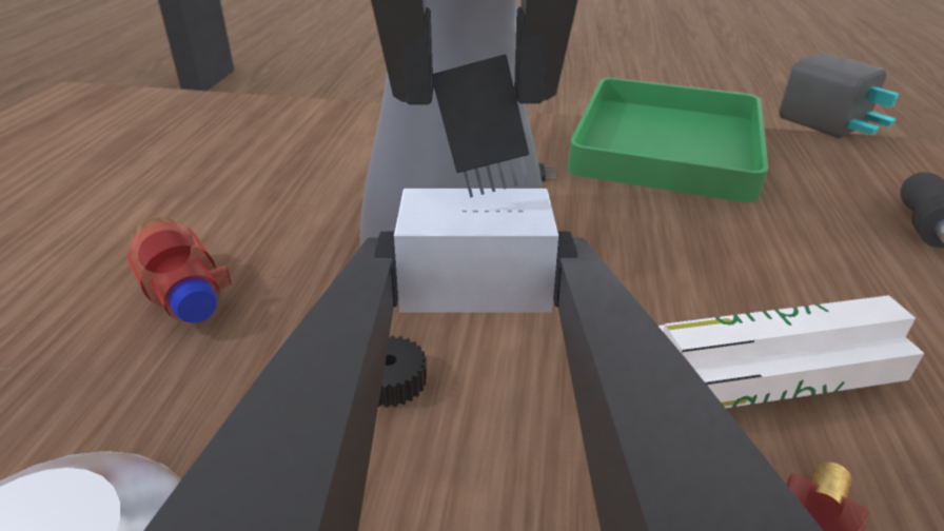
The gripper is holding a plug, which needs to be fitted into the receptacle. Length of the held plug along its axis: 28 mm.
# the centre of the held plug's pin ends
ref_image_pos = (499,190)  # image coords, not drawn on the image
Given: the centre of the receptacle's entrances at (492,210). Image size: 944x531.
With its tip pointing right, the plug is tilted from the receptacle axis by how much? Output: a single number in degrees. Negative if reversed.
15

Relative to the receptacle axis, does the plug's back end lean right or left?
left

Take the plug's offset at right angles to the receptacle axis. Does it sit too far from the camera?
Yes.

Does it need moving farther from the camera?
No.

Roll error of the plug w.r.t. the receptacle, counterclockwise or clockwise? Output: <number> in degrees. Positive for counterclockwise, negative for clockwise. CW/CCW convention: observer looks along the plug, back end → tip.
1

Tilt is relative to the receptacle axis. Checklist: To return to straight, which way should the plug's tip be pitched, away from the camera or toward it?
The tip should be pitched 14° away from the camera.

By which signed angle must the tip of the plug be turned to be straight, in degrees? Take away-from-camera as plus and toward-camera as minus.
+14°
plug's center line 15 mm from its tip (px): (482,123)
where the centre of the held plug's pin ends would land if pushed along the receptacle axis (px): (499,209)
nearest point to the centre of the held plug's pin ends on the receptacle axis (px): (493,191)
